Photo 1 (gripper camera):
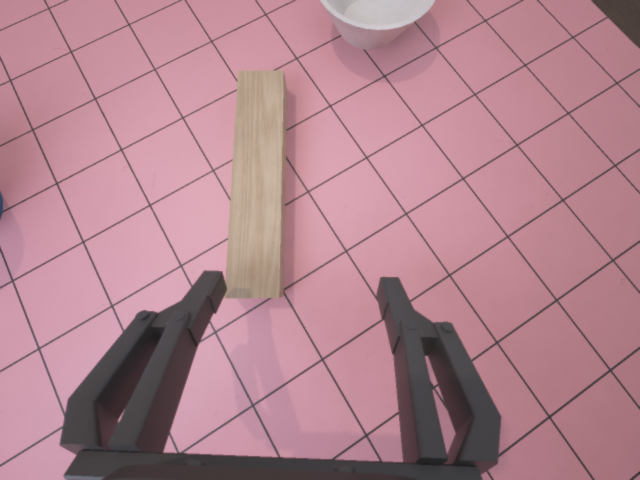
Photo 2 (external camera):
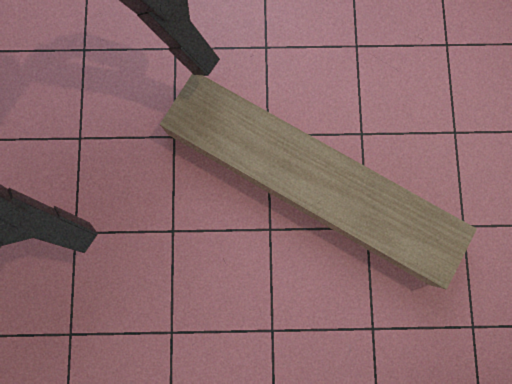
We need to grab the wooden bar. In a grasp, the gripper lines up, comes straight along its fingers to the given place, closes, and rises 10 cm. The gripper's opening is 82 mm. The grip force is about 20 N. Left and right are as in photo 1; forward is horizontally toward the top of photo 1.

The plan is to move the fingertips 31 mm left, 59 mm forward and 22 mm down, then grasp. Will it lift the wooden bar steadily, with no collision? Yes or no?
Yes

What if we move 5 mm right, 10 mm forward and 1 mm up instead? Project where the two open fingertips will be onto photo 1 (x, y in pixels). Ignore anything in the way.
[233, 261] and [386, 267]

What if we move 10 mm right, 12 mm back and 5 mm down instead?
[245, 302] and [395, 307]
